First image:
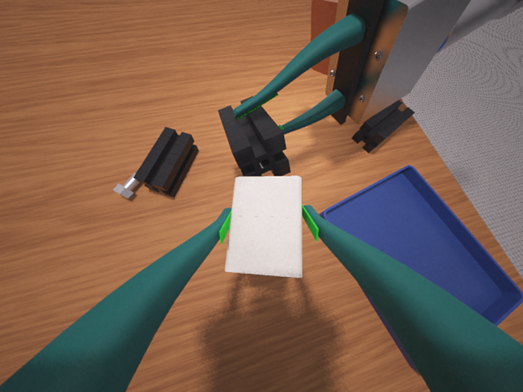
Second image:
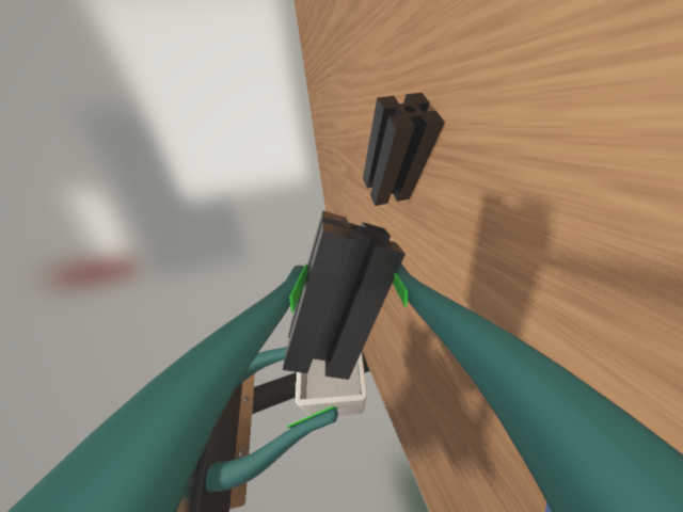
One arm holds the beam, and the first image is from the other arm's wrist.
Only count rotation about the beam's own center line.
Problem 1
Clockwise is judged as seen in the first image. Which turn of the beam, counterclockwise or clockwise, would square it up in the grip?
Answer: Counterclockwise
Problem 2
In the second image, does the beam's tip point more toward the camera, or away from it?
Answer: Away
